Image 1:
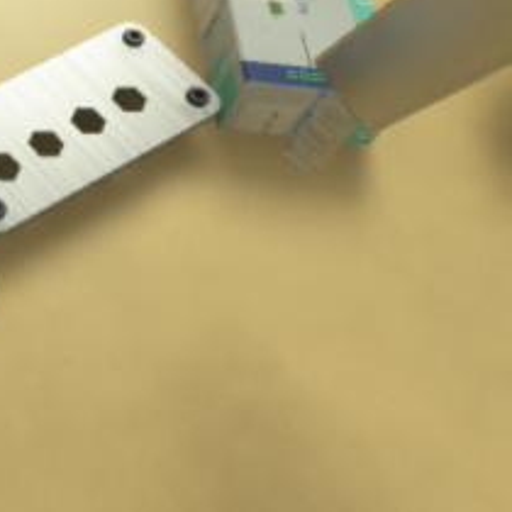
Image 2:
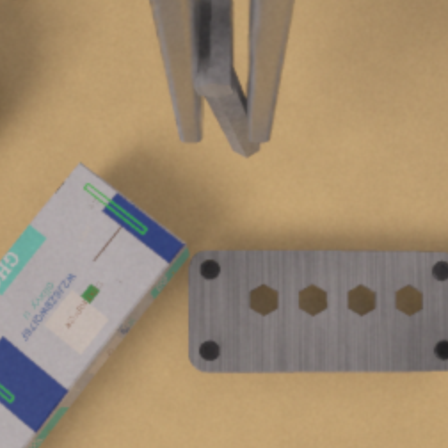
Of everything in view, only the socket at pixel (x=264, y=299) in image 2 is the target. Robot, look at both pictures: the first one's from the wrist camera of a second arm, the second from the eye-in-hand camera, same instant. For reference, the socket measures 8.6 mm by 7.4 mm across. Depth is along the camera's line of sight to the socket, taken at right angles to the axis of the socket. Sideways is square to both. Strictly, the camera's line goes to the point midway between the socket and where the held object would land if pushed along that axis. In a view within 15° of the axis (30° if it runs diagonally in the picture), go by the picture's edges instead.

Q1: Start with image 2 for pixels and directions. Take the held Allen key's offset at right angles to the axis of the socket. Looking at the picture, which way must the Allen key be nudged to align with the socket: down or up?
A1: Down
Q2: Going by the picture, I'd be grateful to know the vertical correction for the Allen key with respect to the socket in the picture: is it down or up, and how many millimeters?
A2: Down, 36 mm
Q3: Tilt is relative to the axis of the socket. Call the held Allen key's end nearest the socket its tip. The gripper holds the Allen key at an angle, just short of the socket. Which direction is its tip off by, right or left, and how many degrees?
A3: Right, 9 degrees
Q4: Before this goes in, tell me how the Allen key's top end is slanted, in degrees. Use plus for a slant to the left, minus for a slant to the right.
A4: +9°
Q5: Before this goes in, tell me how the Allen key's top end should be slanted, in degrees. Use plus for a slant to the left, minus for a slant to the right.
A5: -9°
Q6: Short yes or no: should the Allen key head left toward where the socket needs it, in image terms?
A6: No
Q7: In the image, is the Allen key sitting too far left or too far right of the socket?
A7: Left
